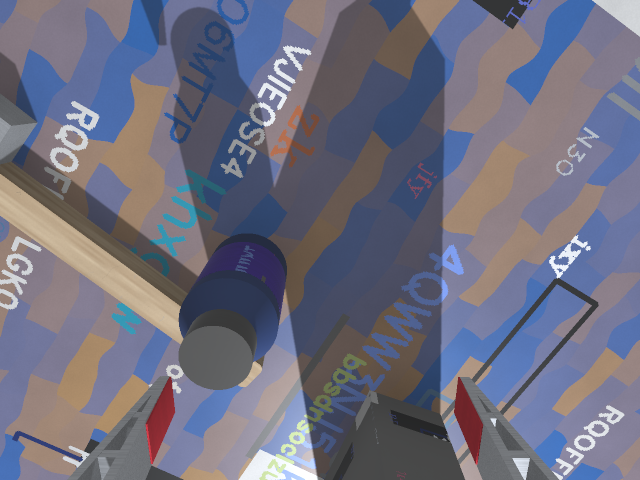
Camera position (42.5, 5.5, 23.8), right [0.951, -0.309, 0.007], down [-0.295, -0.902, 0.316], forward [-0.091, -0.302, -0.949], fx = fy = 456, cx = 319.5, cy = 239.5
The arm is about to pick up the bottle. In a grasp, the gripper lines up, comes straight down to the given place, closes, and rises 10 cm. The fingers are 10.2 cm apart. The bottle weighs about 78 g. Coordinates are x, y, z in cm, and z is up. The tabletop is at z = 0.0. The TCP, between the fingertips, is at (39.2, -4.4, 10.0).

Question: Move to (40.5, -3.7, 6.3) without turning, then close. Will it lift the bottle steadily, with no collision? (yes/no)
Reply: no

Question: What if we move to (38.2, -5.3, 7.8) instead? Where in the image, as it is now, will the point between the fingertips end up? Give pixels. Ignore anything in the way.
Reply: (297, 383)

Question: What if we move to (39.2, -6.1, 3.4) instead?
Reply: (325, 338)

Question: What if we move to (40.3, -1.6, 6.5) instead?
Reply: (319, 278)

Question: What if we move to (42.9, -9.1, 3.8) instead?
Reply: (411, 371)
